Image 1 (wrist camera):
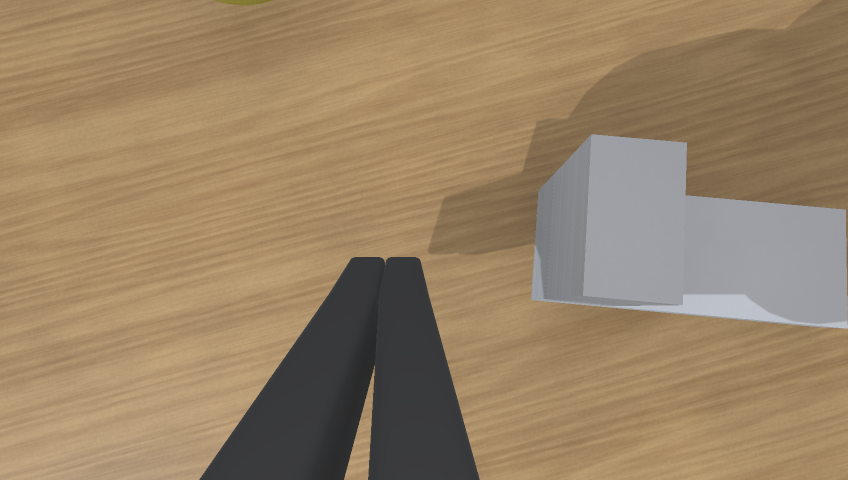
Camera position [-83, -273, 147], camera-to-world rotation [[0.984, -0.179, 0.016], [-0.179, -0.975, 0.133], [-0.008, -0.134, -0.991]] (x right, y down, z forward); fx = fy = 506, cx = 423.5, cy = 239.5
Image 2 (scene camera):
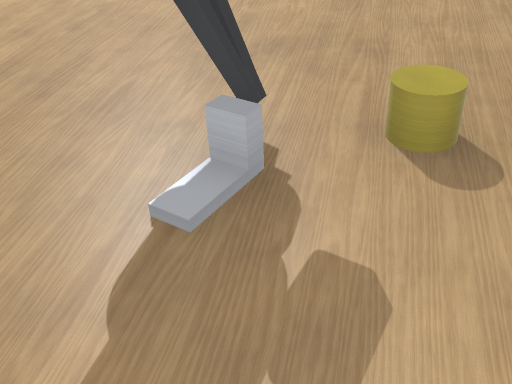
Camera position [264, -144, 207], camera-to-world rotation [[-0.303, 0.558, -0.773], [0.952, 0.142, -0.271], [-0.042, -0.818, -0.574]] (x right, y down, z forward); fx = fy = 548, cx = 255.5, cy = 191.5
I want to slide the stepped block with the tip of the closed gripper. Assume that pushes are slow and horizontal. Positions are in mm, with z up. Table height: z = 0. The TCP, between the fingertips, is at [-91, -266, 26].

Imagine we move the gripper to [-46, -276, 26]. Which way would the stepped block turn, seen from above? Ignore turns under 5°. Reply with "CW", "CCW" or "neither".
CCW
